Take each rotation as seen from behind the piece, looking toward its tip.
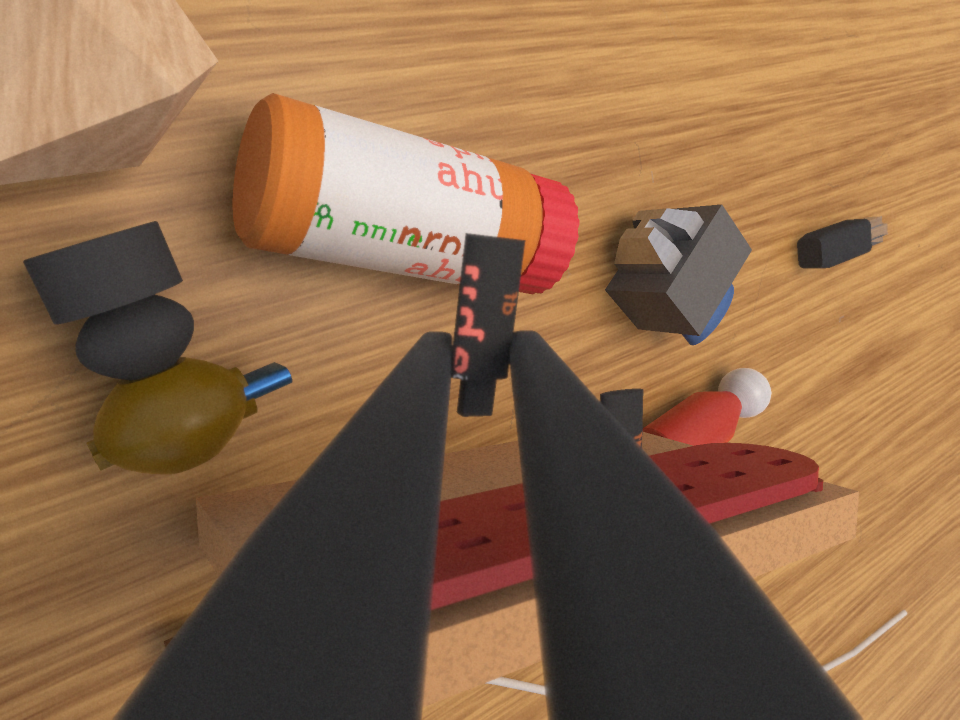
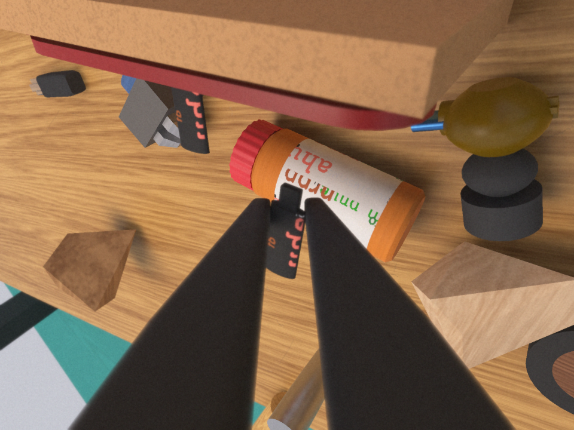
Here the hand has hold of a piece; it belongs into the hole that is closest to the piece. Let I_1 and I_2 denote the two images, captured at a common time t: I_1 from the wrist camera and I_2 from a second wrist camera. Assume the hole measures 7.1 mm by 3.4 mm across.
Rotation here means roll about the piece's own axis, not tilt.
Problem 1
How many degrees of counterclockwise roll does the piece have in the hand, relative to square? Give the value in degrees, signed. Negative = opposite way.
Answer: +30
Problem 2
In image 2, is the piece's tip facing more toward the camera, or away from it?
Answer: Toward
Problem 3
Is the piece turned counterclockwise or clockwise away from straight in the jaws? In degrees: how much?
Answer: Counterclockwise, 30 degrees
